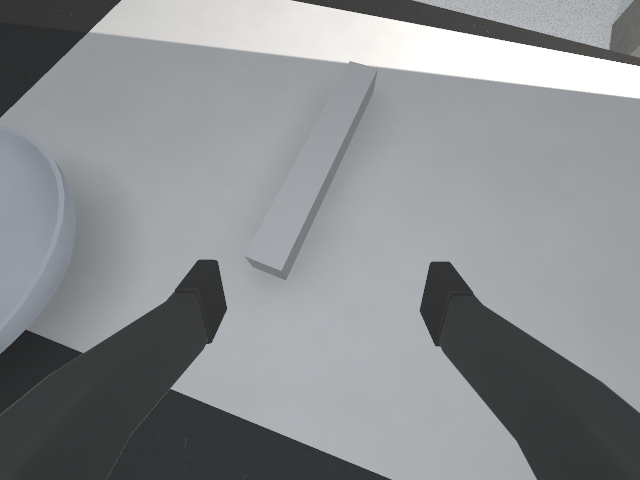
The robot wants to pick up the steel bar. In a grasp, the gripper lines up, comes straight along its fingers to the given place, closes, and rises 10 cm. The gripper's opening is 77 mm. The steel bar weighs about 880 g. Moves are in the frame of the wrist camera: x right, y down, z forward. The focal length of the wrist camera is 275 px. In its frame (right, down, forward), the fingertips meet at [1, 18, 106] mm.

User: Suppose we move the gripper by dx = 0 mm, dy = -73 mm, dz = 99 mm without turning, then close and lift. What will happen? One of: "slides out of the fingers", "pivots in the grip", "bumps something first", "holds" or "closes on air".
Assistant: pivots in the grip

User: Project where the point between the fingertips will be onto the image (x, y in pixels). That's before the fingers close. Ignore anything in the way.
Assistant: [321, 165]

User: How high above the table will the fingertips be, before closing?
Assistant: 16 mm

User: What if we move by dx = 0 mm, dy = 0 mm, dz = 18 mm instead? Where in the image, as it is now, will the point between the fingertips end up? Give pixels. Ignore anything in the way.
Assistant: [322, 280]

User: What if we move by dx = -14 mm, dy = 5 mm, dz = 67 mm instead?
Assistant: [299, 276]

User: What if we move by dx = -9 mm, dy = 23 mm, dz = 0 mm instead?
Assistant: [298, 345]

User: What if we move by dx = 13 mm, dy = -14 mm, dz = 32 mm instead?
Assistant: [349, 247]
